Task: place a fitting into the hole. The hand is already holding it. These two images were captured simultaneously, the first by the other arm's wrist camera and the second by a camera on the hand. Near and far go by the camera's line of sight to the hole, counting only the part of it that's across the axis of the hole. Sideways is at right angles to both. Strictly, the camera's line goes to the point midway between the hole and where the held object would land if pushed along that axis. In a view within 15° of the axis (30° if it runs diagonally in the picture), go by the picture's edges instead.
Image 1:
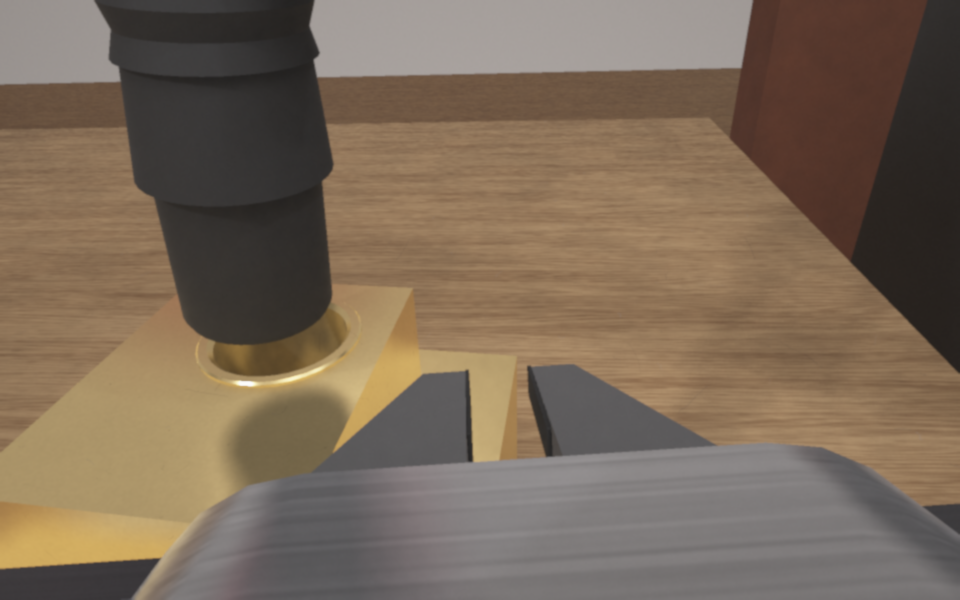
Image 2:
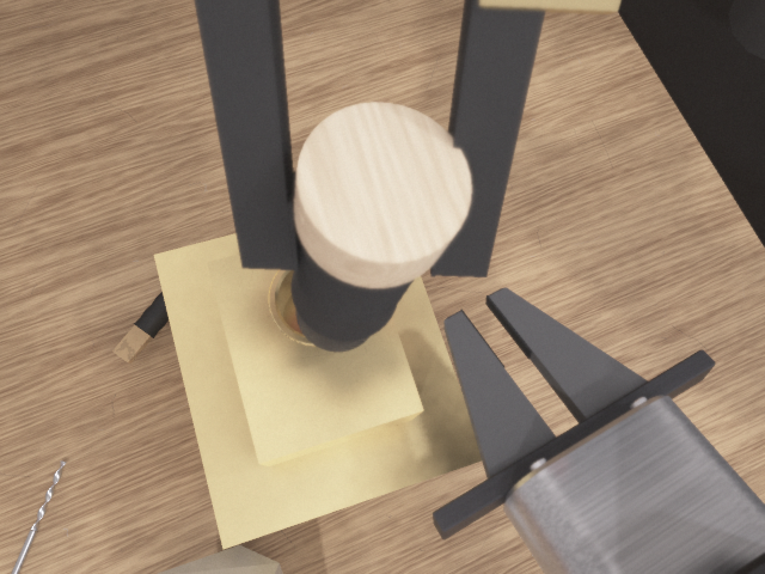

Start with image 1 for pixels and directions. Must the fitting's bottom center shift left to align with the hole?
no
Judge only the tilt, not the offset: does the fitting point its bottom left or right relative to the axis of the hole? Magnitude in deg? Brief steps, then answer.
Bottom at (260, 304)
50 mm back along its center line: (211, 9)
If it were straight, that would be at (189, 8)
The difference has a component of 21.3 px right
At about 7.44 px/mm, that's 21.3 / 7.44 = 2.9 mm
Its tail end leans asin(2.9 / 50) = 3° that way, so its bottom points left
Answer: left, 3°
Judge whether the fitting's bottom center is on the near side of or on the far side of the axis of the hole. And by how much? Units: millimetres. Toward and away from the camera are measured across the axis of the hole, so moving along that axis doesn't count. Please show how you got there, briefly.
Image 1: bottom at (260, 304), hole at (280, 333)
Image 2: bottom at (336, 312), hole at (317, 297)
Let g be the gap along the axis, d the offset away from image 1's camera, and s the offset to the right in image 1
s ≈ -2.4 mm
In image 1 it looks 6.0 mm out along the axis: 0.85 g + 0.52 d + 0.01 s = 6.0
In image 2 it looks 5.8 mm across the axis (right is positive): -0.69 d + 0.72 s = 5.8
Solving: g = 13.8 mm, d = -10.9 mm
Answer: near side, 10.9 mm
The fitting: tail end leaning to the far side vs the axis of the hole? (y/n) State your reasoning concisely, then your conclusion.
If it were straight, the fitting would be seen about 61° from end-on
It's seen about 58° from end-on
Its tail end leans 61 - 58 = 3° to the near side, so its bottom points to the far side
Answer: no
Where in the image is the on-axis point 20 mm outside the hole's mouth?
(261, 247)
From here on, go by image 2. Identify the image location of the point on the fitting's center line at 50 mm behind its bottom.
(356, 259)
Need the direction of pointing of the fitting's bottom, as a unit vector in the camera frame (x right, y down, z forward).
[-0.16, 0.30, 0.94]
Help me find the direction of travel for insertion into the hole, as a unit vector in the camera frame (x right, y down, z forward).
[-0.08, 0.30, 0.95]
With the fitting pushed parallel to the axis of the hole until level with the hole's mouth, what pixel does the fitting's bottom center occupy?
(336, 322)
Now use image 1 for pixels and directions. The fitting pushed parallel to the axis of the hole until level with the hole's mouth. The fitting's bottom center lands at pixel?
(274, 364)
